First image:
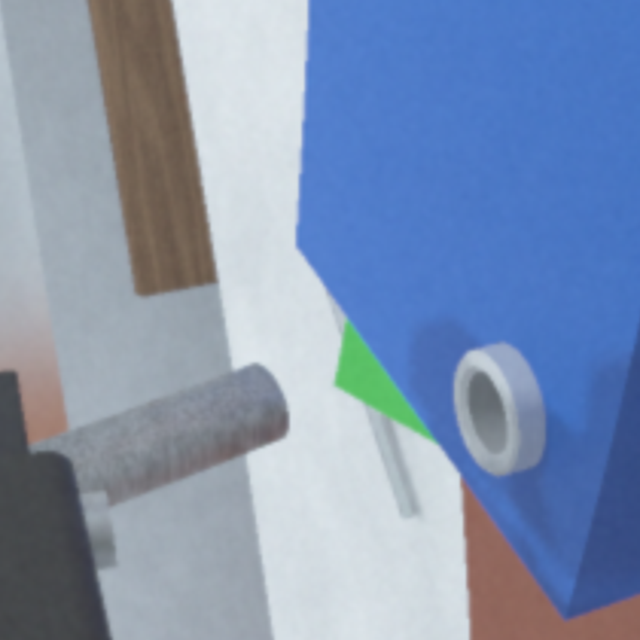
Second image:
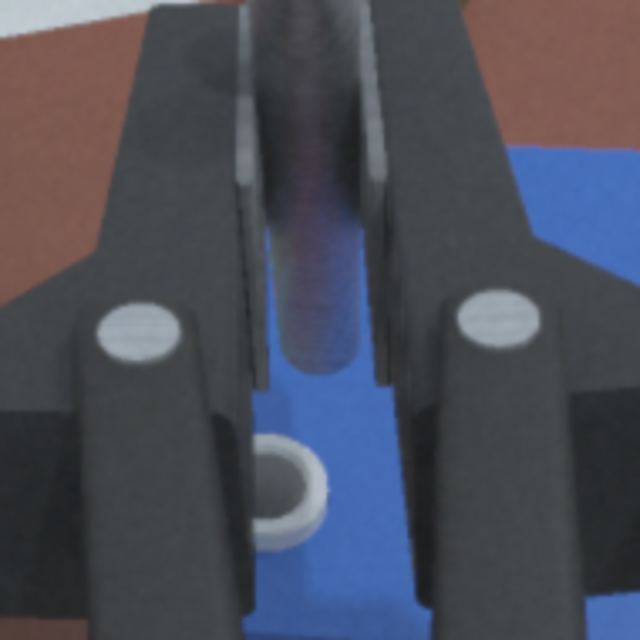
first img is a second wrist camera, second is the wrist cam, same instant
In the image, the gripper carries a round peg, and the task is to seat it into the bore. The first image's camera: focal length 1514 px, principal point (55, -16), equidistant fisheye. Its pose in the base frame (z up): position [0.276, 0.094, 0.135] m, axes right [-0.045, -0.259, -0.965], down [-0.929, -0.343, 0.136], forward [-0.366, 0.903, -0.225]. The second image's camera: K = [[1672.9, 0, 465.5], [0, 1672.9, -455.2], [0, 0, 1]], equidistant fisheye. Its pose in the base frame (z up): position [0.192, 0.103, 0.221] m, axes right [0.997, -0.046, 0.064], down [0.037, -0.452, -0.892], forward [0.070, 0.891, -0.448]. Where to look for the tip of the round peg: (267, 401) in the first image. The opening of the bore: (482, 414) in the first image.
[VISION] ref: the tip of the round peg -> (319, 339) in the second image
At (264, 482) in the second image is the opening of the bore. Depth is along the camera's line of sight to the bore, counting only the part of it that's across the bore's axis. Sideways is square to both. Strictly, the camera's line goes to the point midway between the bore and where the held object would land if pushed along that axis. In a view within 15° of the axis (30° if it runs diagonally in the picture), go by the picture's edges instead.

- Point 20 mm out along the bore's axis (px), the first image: (292, 464)
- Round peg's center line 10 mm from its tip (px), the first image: (171, 438)
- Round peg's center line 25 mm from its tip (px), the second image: (312, 209)
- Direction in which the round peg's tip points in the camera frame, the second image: [-0.05, 0.79, 0.61]
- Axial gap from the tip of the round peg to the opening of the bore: 21.4 mm
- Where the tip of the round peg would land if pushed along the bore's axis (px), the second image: (319, 458)
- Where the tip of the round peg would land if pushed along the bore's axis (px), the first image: (472, 351)
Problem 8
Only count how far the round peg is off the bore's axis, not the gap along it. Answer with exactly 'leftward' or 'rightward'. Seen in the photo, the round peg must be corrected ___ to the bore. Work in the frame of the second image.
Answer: leftward
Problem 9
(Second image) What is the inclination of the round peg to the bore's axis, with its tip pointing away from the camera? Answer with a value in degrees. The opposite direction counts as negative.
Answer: 11
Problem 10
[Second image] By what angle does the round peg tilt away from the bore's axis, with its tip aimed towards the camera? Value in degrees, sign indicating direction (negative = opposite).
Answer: -11
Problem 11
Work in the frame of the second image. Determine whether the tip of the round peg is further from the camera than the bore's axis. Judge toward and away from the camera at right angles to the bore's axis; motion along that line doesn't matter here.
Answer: Yes
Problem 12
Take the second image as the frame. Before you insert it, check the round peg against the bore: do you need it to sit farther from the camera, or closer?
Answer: Closer
